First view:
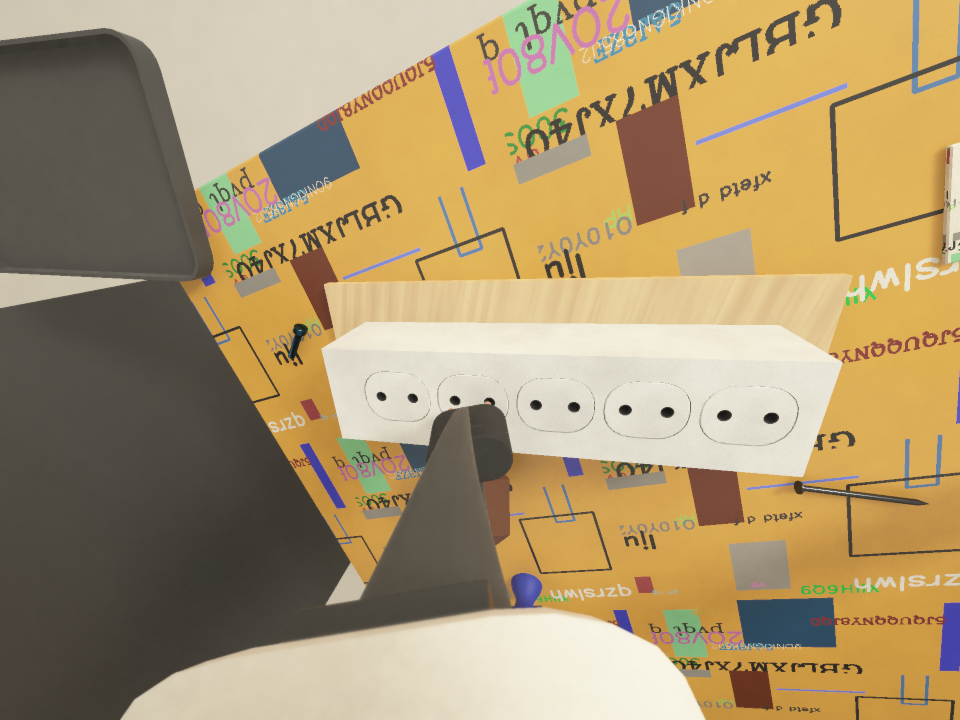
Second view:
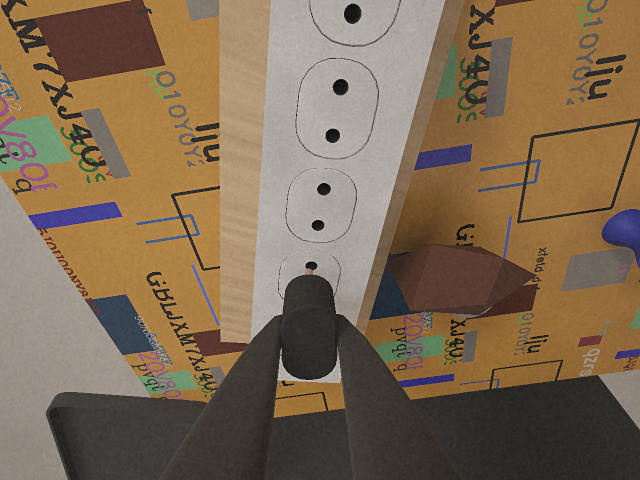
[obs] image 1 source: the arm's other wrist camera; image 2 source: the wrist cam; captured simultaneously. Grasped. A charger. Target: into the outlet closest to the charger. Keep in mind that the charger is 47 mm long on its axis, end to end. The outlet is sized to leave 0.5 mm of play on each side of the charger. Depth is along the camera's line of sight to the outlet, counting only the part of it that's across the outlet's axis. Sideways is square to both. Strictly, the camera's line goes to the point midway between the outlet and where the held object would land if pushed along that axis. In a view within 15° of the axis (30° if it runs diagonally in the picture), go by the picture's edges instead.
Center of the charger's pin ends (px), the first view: x=469, y=408
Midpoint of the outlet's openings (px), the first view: x=472, y=401
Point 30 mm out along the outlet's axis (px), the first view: x=457, y=433
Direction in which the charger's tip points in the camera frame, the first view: [-0.03, -0.34, 0.94]
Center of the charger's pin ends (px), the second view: x=309, y=289
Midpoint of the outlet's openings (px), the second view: x=309, y=280
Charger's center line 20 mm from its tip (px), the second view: x=309, y=309
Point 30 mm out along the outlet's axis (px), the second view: x=310, y=322
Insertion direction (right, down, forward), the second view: [-0.05, -0.56, 0.83]
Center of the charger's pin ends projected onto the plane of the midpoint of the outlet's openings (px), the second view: x=308, y=280
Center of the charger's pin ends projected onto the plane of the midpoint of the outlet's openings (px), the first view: x=472, y=401

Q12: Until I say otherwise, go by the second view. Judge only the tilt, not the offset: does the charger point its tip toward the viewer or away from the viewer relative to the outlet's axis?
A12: Away

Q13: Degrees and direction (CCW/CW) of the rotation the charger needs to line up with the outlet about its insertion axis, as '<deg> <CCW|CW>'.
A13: 7 CW

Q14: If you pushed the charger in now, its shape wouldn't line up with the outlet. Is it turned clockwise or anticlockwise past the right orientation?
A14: It's turned anticlockwise past it.

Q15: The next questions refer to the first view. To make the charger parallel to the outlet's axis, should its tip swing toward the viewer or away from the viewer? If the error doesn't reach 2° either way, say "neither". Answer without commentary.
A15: Toward

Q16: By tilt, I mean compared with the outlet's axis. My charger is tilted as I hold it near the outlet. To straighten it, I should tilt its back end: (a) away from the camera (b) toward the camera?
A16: a

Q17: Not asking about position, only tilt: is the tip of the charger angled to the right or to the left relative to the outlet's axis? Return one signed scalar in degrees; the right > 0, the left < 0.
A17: -11

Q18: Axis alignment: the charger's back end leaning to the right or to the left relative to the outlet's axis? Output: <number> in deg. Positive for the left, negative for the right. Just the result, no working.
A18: -11
